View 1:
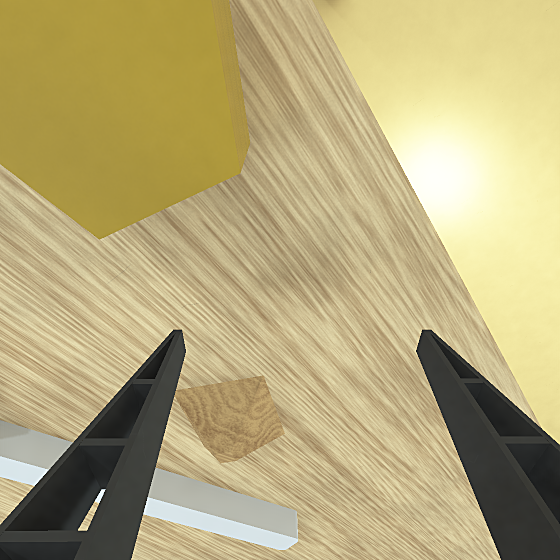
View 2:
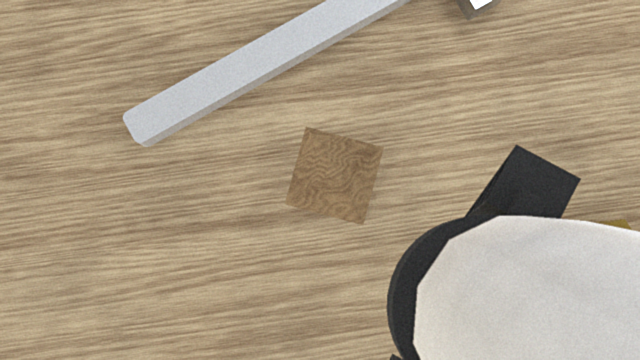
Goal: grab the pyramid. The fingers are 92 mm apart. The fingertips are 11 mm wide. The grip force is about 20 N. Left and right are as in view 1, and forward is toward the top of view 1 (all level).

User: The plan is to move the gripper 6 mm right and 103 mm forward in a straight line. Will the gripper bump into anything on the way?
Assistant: Yes.
